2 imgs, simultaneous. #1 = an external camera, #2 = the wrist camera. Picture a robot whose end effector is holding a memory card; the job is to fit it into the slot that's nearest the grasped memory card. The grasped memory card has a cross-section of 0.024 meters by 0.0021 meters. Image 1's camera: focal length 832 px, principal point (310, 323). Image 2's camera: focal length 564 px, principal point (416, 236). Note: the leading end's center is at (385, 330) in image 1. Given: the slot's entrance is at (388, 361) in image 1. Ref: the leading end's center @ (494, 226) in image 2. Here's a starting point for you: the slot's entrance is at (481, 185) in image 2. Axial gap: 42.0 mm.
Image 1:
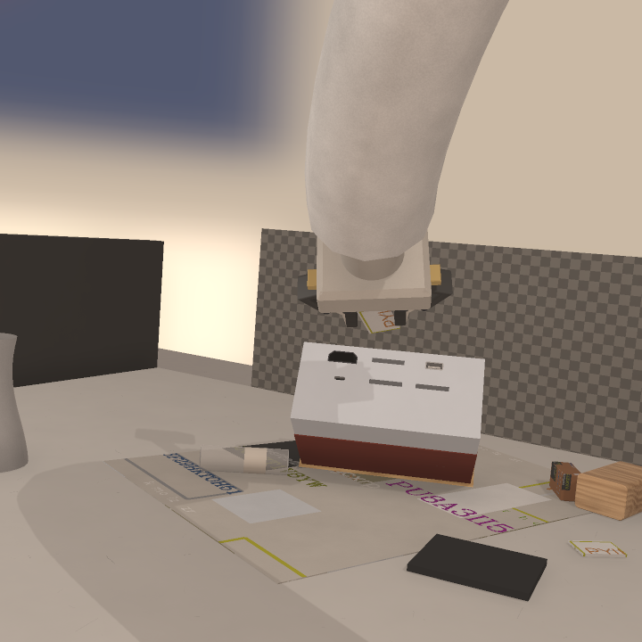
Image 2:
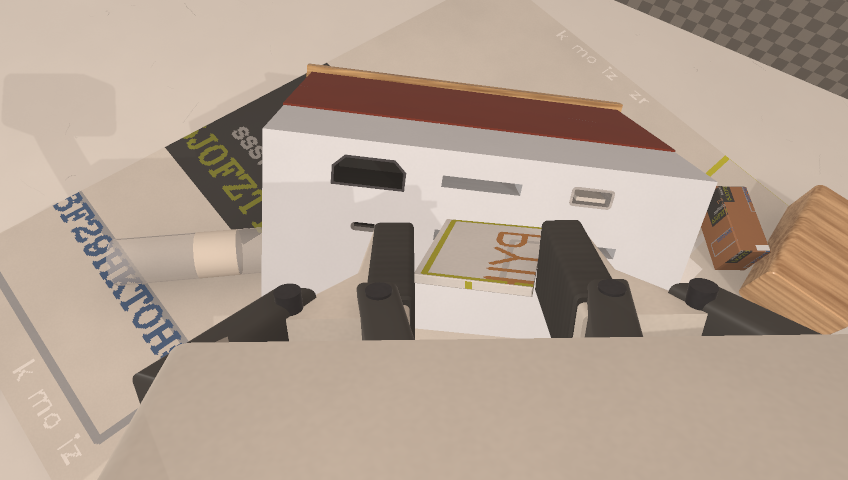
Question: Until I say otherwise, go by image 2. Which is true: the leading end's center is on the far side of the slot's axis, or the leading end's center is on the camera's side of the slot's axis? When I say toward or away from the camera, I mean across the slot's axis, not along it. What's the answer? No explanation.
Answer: Camera's side

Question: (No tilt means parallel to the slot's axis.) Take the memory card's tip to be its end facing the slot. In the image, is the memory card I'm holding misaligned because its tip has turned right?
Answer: Yes

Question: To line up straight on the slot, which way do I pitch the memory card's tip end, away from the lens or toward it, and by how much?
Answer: Toward the lens, 8°

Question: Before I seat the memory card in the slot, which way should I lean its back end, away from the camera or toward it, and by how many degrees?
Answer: Away from the camera, by 8 degrees.

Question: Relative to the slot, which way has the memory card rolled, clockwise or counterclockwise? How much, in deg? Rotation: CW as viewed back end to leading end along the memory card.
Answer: Counterclockwise, 8 degrees

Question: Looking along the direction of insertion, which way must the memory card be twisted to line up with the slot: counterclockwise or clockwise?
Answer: clockwise
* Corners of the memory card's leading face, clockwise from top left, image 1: (369, 331), (400, 326), (400, 328), (369, 333)
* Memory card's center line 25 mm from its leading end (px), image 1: (375, 312)
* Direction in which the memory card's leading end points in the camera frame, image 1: [0.35, 0.51, 0.78]
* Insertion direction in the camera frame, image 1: [0.09, 0.50, 0.86]
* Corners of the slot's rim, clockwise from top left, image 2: (442, 175), (522, 184), (520, 195), (441, 186)
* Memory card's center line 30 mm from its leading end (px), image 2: (473, 281)
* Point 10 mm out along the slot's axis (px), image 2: (485, 197)
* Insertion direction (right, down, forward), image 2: [-0.01, -0.43, 0.90]
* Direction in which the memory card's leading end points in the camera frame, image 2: [0.26, -0.38, 0.89]
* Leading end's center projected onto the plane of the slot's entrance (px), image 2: (476, 171)
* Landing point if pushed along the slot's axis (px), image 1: (385, 356)

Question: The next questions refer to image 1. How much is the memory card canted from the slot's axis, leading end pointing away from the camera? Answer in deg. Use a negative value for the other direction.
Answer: -2
